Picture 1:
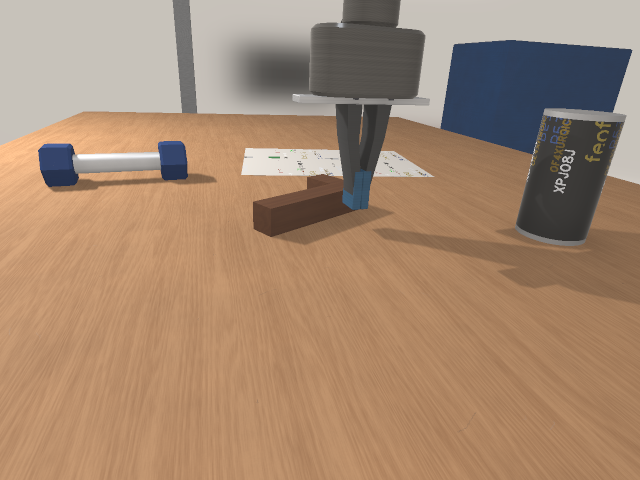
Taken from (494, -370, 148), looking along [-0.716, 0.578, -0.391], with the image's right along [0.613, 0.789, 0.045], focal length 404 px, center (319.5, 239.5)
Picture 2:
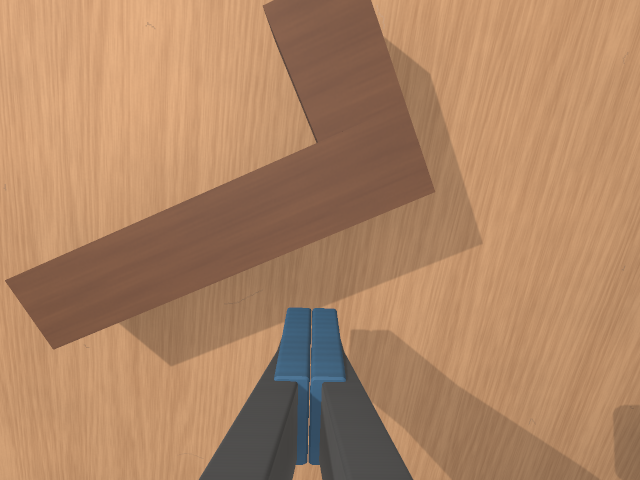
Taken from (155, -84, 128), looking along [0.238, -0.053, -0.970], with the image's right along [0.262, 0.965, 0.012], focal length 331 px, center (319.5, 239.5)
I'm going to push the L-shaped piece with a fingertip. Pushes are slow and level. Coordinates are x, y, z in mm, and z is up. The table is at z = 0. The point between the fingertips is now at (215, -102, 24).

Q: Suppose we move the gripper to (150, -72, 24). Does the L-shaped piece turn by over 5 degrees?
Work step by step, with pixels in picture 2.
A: The push goes from (311, 341) to (349, 130).
In picture 2, it goes mostly up.
The center of mass is at (247, 196). Projected to the push's height, it's at (241, 199).
The push's line passes right of the center of mass.
Pushing up, right of the center of mass, turns it counterclockwise.
Answer: Yes
